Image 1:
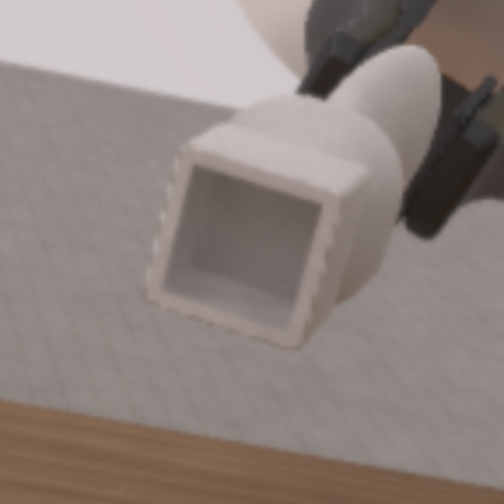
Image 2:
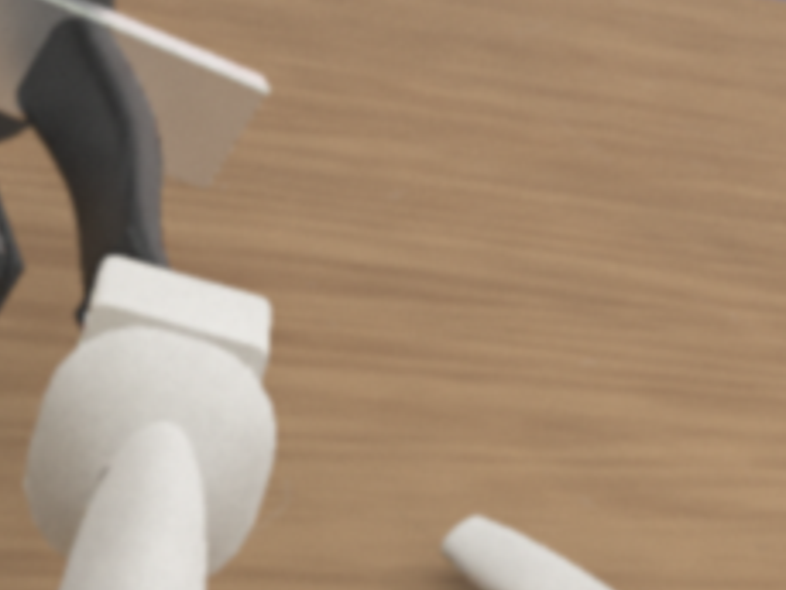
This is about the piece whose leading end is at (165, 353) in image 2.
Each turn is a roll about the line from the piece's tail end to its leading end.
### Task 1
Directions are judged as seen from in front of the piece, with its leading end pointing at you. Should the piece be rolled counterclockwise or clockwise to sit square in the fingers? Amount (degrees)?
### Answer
Clockwise, 16 degrees

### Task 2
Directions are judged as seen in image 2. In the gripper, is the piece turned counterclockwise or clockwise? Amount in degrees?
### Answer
Clockwise, 16 degrees

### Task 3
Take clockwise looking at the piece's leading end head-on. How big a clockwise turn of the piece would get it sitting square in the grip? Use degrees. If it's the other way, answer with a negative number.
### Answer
16

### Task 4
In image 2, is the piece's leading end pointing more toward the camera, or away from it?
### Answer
Away

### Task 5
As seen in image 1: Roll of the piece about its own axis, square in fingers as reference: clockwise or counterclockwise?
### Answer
Counterclockwise
